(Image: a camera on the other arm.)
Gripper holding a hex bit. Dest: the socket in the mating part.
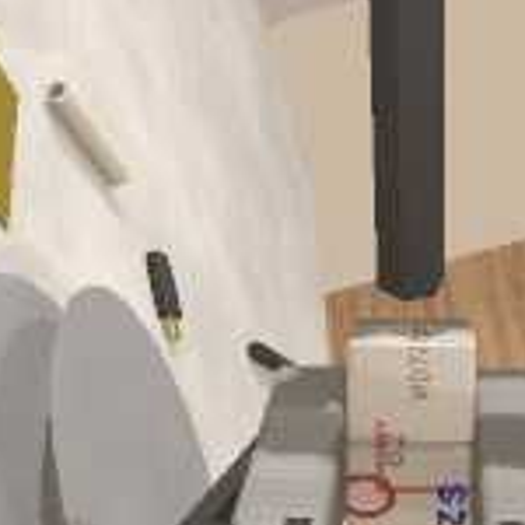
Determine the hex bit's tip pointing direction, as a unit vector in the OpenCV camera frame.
[0.02, 0.83, 0.56]
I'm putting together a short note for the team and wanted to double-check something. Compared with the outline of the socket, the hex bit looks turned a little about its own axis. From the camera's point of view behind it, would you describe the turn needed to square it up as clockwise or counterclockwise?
Counterclockwise
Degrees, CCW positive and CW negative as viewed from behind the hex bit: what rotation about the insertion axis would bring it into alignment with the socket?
13°
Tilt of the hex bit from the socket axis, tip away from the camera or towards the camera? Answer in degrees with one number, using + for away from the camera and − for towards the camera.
23
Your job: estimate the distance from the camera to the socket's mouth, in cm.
13.8 cm
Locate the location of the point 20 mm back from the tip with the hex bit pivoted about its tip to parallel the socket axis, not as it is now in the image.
(413, 132)
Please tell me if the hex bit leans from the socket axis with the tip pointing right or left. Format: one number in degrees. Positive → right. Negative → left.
1
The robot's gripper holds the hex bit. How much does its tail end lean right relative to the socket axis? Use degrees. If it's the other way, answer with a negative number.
-1
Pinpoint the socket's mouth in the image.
(412, 330)
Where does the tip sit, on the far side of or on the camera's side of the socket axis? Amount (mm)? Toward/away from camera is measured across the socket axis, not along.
Unclear from this view: somewhere between 1 mm to the camera's side and 10 mm to the far side. I'd look again from closer, or from another side.
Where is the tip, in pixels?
(410, 286)
